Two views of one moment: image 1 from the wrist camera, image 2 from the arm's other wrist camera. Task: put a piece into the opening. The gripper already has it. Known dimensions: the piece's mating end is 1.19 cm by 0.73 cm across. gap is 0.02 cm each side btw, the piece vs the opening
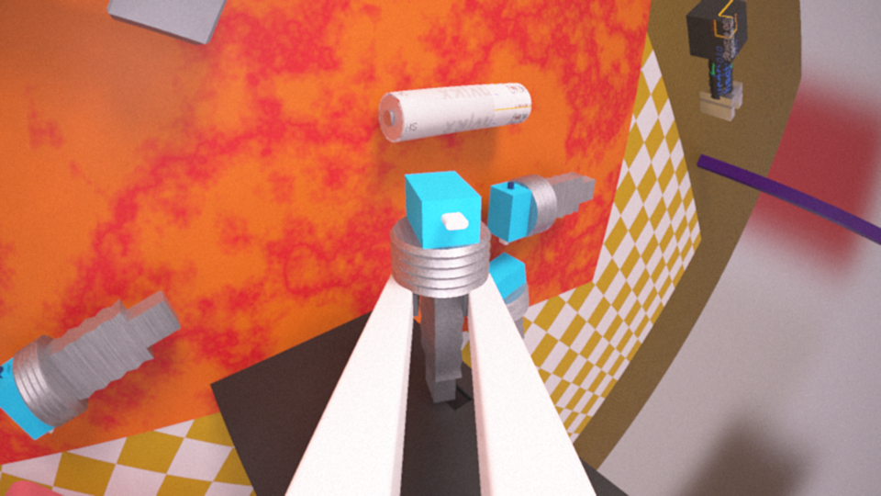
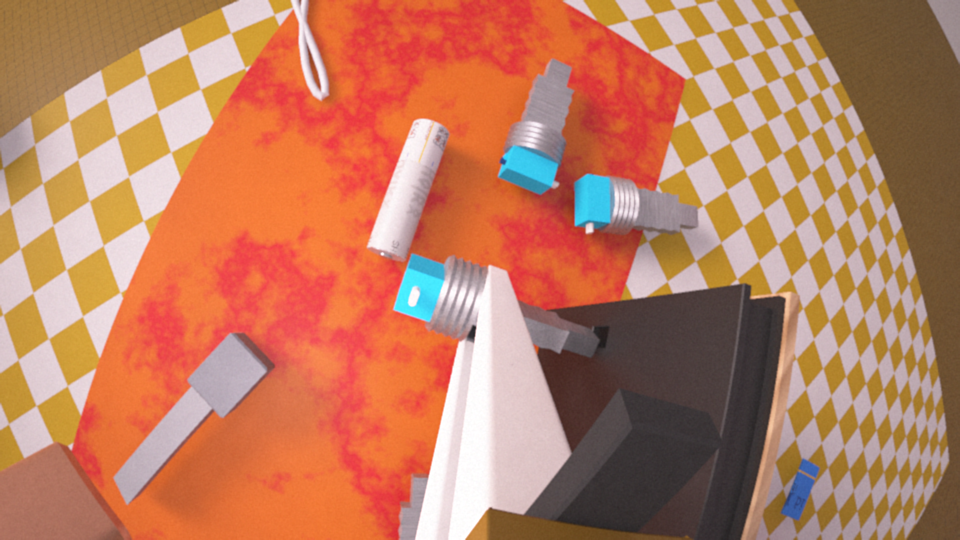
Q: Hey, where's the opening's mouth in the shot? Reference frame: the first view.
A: (451, 393)
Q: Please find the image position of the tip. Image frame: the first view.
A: (440, 390)
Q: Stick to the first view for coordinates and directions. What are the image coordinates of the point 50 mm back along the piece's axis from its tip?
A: (440, 261)
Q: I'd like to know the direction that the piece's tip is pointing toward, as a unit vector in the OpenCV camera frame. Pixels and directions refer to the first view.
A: [0.00, 0.90, 0.44]
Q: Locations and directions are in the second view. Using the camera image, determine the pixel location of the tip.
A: (591, 343)
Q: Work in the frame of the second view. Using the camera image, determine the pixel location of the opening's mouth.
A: (598, 336)
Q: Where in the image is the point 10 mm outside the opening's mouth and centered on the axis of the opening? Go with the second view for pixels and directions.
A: (575, 331)
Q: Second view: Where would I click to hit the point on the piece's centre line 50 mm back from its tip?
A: (465, 301)
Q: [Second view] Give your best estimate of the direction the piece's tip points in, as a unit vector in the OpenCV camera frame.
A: [0.93, 0.33, 0.16]
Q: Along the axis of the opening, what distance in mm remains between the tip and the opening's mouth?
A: 0.8 mm
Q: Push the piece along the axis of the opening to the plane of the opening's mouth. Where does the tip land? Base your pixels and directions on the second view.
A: (593, 343)
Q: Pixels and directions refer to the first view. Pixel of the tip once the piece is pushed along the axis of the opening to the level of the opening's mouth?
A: (440, 391)
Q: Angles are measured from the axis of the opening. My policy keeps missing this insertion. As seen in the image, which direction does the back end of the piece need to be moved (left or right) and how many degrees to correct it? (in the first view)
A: Left, 2.7 degrees
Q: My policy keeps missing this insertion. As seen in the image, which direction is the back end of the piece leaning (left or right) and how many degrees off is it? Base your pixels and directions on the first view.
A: Right, 2.7 degrees
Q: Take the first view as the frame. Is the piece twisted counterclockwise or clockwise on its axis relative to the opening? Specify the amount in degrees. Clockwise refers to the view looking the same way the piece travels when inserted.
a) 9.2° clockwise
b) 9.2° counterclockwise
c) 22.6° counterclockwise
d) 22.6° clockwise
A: d
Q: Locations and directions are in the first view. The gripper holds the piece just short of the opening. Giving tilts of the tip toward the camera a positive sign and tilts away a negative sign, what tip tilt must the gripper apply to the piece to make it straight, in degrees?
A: -5.2°
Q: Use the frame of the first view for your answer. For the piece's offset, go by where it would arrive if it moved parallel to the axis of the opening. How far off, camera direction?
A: 1.2 mm too far from the camera.
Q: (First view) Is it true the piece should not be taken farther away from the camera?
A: Yes
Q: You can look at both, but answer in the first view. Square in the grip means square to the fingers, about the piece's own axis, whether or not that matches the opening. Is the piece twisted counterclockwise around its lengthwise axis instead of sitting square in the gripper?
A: Yes
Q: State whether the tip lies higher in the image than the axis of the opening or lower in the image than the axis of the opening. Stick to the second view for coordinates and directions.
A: Lower
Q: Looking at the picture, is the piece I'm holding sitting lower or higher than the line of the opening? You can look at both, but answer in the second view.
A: lower
